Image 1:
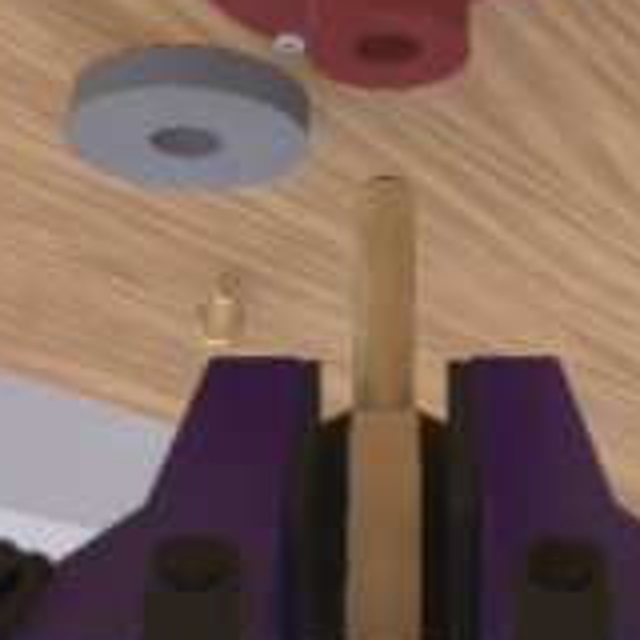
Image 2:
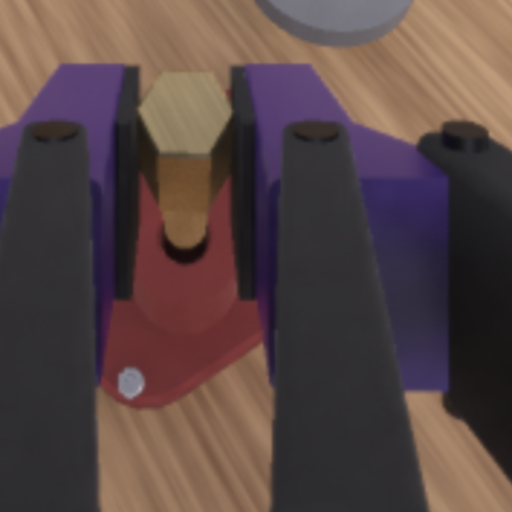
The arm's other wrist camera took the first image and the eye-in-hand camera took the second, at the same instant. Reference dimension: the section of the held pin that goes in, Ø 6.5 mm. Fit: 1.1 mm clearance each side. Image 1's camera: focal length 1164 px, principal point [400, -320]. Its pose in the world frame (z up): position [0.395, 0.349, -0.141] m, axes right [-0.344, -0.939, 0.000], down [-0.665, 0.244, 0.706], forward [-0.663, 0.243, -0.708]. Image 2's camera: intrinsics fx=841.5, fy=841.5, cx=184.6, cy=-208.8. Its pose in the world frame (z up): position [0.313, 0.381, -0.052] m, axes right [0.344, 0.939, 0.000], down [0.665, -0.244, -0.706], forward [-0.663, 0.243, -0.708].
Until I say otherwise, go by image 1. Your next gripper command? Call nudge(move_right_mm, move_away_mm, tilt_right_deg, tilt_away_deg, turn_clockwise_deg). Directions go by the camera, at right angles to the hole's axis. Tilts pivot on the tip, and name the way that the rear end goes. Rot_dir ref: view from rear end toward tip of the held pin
nudge(0.1, 4.2, 0, 0, 0)
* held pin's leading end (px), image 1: [385, 186]
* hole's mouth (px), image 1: [388, 52]
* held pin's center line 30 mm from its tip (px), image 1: [383, 509]
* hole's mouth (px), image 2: [184, 235]
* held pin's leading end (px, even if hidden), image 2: [185, 226]
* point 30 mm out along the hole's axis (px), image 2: [184, 169]
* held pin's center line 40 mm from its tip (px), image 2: [185, 115]
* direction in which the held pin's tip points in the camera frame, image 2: [0.00, 0.71, 0.71]
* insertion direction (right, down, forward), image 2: [0.00, 0.71, 0.71]
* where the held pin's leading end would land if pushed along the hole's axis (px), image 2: [185, 262]
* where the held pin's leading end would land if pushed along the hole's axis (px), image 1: [387, 35]
